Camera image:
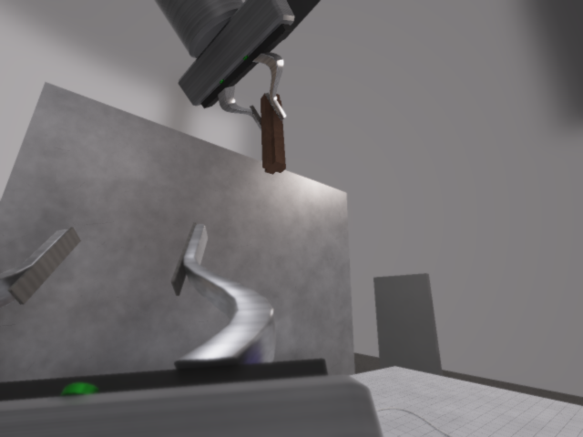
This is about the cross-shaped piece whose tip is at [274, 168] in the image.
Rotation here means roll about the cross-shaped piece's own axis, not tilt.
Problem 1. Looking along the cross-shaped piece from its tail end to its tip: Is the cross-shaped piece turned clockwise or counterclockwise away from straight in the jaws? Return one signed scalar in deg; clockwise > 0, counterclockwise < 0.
15
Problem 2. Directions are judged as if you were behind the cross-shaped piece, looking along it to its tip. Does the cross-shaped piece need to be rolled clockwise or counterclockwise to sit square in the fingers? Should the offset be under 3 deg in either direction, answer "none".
Counterclockwise
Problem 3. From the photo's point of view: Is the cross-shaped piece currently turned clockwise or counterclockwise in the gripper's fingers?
Counterclockwise
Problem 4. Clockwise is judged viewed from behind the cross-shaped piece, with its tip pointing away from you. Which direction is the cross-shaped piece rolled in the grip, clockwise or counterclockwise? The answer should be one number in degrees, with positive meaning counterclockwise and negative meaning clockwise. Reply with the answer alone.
-15
